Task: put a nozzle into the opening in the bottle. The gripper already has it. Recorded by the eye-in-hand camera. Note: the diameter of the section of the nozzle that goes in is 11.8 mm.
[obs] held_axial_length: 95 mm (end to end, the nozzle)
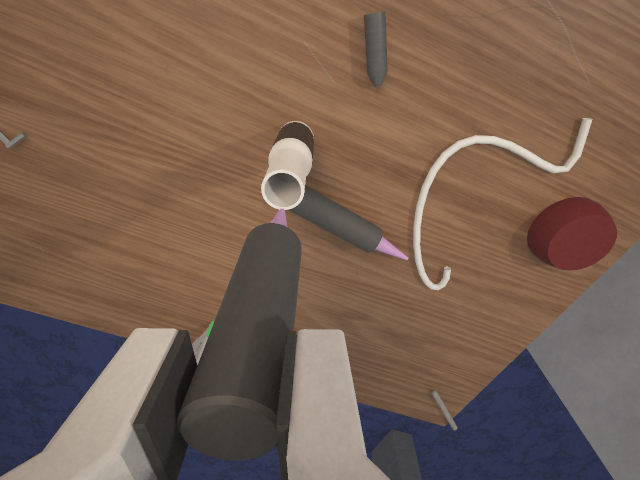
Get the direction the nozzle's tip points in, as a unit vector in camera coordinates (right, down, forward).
[0.01, -0.50, 0.86]

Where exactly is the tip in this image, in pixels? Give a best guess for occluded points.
(282, 210)

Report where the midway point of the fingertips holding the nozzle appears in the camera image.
(243, 363)

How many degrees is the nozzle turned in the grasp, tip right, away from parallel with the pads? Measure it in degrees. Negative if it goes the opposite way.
0

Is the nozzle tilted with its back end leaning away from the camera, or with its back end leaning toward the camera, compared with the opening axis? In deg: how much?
0°

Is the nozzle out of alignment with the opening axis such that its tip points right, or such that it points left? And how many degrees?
0°

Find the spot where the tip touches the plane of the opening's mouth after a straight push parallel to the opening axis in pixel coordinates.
(282, 209)

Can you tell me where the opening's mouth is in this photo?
(282, 190)

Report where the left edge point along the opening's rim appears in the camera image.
(264, 185)

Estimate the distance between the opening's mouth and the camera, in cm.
14.4 cm

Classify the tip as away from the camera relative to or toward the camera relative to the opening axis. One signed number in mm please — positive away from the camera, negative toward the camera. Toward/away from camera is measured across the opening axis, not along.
8.4
